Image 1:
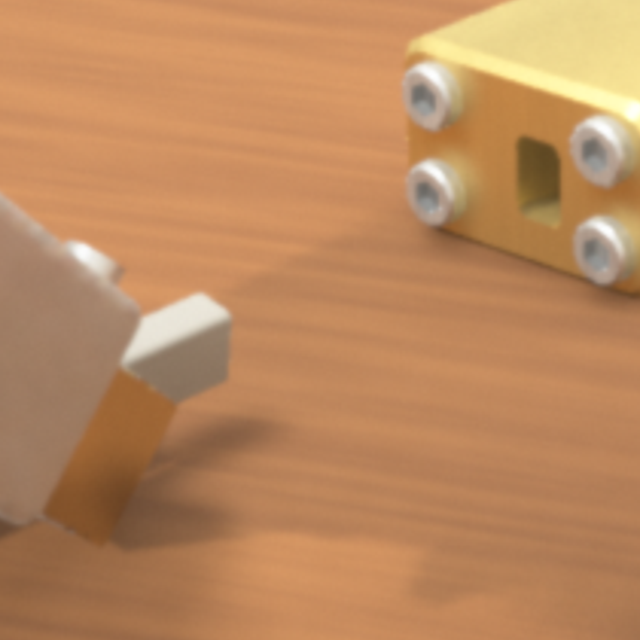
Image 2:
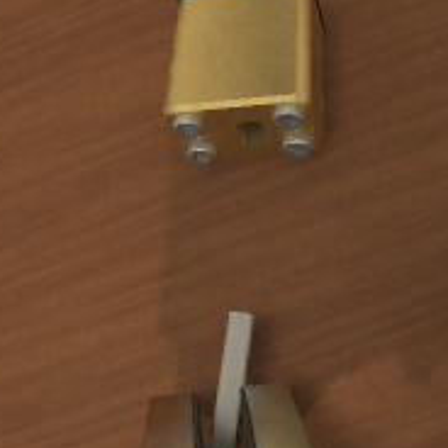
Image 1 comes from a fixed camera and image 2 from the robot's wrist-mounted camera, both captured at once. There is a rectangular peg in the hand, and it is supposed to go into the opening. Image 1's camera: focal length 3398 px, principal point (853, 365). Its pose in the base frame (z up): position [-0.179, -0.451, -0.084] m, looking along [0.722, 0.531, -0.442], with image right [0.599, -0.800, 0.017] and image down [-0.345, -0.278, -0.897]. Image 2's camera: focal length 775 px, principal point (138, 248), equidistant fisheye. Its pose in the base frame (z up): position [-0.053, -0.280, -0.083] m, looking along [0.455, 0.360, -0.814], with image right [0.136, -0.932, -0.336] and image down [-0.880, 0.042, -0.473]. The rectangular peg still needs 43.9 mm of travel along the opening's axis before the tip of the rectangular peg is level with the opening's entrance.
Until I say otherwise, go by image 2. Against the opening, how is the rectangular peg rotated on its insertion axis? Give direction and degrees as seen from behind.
Clockwise 12°
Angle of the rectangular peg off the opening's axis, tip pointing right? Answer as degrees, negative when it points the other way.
3
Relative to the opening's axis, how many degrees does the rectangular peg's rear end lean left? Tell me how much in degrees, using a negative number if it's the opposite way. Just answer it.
3
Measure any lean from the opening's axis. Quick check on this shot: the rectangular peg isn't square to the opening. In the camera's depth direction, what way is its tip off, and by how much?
Toward the camera, 3°
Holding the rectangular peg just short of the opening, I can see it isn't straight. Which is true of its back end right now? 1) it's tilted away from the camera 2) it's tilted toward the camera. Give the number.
1
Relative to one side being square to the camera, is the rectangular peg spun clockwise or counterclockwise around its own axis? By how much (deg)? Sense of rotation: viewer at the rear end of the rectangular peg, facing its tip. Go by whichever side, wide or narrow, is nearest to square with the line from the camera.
Hard to tell from this view: somewhere between 7 deg clockwise and 21 deg counterclockwise. A closer look or another angle would help.
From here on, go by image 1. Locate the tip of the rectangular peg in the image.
(214, 336)
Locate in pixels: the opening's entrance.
(538, 181)
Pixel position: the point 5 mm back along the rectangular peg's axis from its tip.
(169, 356)
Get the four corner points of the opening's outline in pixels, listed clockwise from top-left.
(515, 132), (559, 147), (561, 229), (517, 214)
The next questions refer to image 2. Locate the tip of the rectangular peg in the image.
(242, 318)
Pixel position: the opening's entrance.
(253, 134)
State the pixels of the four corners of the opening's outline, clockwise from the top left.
(235, 123), (261, 121), (270, 144), (245, 146)
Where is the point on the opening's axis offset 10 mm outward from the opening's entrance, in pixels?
(250, 171)
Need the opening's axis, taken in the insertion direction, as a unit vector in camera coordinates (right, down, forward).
[0.14, -0.88, 0.46]
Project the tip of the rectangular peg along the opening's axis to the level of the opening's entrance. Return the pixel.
(256, 134)
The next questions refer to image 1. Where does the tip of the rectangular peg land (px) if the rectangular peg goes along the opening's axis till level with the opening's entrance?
(543, 185)
